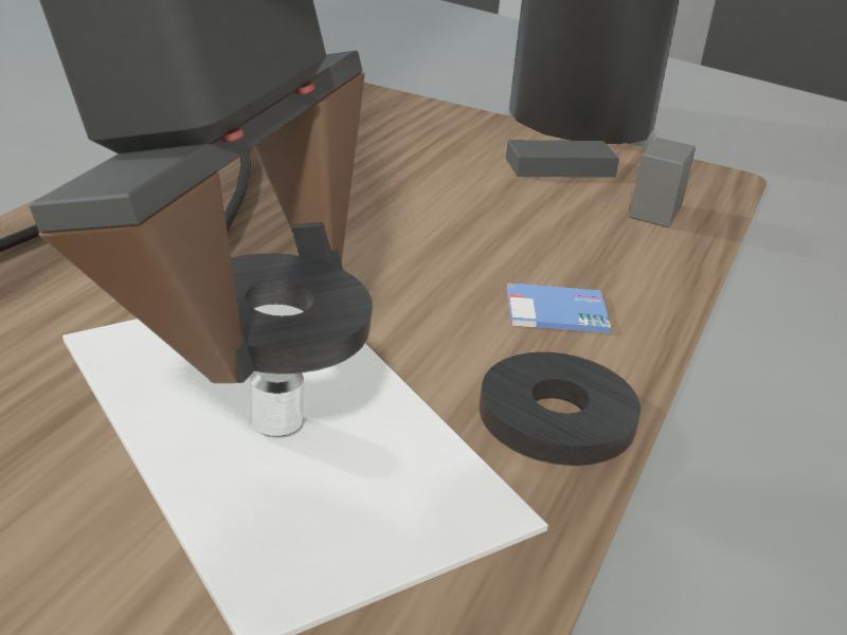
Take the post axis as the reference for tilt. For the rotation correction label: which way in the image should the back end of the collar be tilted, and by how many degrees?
Left, 2°
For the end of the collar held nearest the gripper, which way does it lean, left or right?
right
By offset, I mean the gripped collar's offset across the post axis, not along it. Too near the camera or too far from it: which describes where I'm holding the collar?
Too near the camera.
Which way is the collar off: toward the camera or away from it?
Toward the camera, 4.2 mm.
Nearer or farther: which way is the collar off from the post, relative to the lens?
Nearer
